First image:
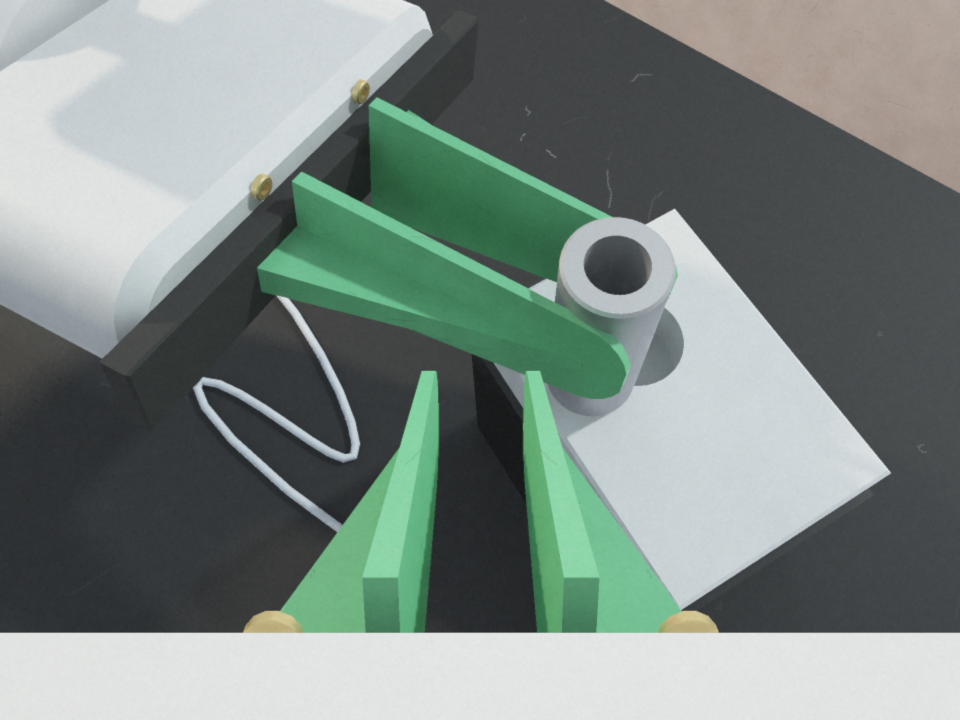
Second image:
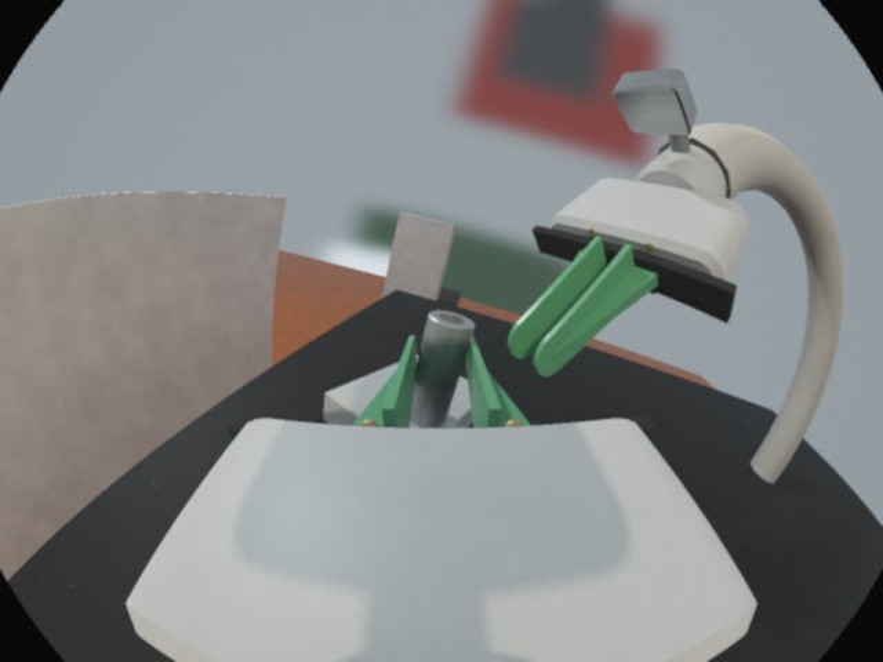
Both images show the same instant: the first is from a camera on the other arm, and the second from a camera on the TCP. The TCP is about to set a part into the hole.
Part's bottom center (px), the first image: [590, 374]
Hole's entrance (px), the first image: [634, 340]
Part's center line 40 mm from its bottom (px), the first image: [611, 291]
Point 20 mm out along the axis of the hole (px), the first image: [647, 300]
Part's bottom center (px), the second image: [425, 414]
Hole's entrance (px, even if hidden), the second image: [401, 403]
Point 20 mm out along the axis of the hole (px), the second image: [409, 368]
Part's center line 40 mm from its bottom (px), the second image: [446, 339]
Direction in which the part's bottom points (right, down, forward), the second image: [-0.24, 0.91, 0.33]
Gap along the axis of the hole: 0.1 mm
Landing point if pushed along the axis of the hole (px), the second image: [425, 415]
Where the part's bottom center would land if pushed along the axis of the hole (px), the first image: [590, 374]

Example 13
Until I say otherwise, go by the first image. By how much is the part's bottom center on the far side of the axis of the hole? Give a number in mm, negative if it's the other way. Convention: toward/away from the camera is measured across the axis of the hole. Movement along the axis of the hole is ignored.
-11.3

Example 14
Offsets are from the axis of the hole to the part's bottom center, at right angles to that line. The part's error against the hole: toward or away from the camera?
Toward

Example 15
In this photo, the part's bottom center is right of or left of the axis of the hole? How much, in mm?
Left, 7.2 mm
